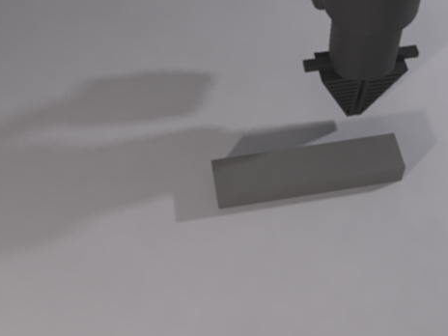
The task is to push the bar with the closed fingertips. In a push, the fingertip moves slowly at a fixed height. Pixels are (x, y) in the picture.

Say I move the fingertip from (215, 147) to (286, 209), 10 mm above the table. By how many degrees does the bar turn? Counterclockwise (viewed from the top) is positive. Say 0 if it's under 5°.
40
